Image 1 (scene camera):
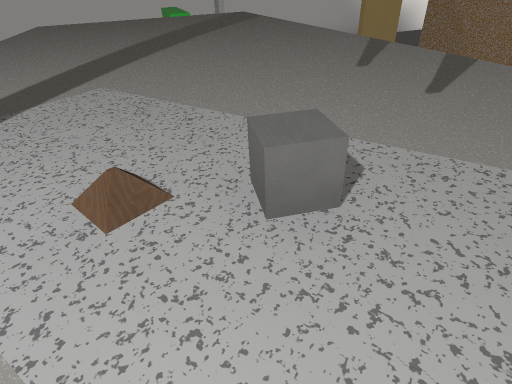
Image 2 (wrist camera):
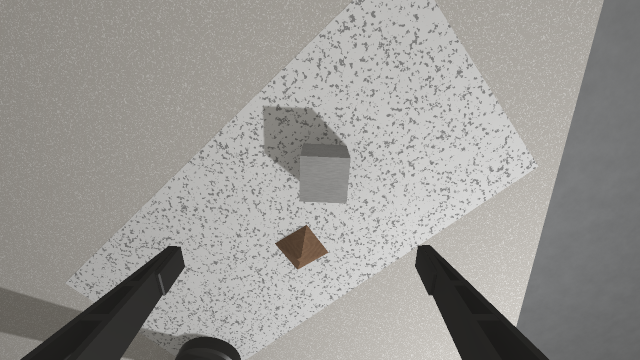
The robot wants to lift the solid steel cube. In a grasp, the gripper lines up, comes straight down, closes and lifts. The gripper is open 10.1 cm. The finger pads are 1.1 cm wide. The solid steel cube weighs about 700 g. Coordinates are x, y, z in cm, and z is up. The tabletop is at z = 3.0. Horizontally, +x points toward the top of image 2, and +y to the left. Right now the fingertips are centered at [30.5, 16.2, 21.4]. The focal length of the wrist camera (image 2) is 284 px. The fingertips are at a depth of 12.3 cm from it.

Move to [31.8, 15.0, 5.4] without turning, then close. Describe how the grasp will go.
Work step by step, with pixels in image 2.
Open fingertips: [270, 139] and [377, 139]
Their height above the table: 2.4 cm
Way in: clear.
Between the pads: nothing. They close 0.4 cm to the side of it.
Answer: The fingers miss it, and close on air.
